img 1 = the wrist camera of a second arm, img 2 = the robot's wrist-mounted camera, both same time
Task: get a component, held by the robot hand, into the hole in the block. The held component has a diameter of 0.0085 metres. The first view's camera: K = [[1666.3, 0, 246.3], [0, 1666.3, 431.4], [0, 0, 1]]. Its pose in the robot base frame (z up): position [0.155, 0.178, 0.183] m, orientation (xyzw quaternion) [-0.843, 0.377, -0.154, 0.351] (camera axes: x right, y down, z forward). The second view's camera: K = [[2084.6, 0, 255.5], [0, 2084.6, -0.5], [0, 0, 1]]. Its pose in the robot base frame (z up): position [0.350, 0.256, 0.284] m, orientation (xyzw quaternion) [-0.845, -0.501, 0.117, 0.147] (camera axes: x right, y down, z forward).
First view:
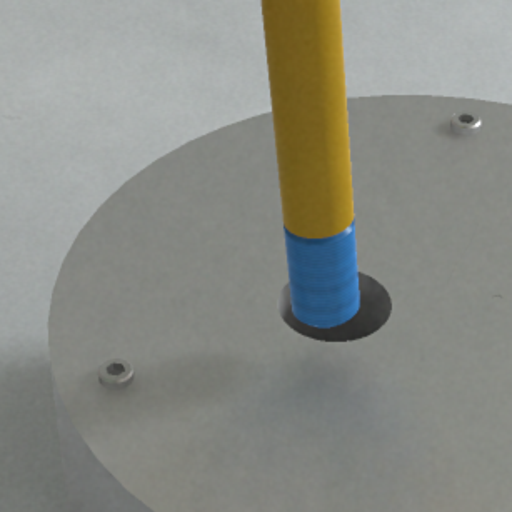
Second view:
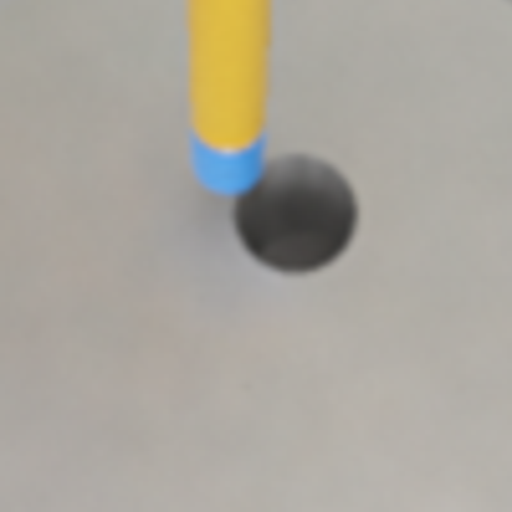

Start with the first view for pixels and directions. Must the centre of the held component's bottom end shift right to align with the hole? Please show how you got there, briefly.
Bottom at [326, 311], hole at [334, 304]
Gap along the axis ≈ 6.4 mm
Pushed straight in, it lands at [324, 349]
Its miss has a component of 8.1 px left
Scale that way ≈ 7.7 px/mm
Offset = 8.1 / 7.7 = 1.1 mm
Final answer: Yes

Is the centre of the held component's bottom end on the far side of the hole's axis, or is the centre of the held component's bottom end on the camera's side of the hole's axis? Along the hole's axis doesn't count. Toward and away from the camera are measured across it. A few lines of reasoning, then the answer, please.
The first view: bottom at [326, 311], hole at [334, 304]
The second view: bottom at [228, 162], hole at [295, 213]
Let g be the gap along the axis, d the offset away from the first view's camera, and s the offset to the right in the first view
s ≈ -1.1 mm
In the first view it looks -0.9 mm out along the axis: 0.76 g + 0.65 d = -0.9
In the second view it looks -7.3 mm across the axis (right is positive): 0.87 d - 0.49 s = -7.3
Solving: g = 6.5 mm, d = -9.0 mm
Final answer: Camera's side

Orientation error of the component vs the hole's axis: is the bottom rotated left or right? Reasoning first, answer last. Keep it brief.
Bottom at [326, 311]
30 mm back along its center line: [309, 104]
If it were straight, that would be at [333, 108]
The difference has a component of 24.8 px left
At about 8.86 px/mm, that's 24.8 / 8.86 = 2.8 mm
Its tail end leans asin(2.8 / 30) = 5° that way, so its bottom points right
Final answer: Right

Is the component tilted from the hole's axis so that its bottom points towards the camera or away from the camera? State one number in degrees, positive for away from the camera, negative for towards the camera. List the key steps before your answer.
If it were straight, the component would be seen about 49° from end-on
It's seen about 51° from end-on
Its tail end leans 51 - 49 = 2° away from the camera, so its bottom points towards the camera
Final answer: -2

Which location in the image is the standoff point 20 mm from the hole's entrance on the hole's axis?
[339, 180]

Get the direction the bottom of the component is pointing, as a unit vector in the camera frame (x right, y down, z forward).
[0.10, 0.73, 0.68]

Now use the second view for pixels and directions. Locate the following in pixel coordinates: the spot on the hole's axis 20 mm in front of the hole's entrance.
[290, 165]

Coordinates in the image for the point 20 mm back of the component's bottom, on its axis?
[228, 97]

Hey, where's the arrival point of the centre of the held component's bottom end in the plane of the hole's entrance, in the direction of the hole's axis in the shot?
[231, 178]
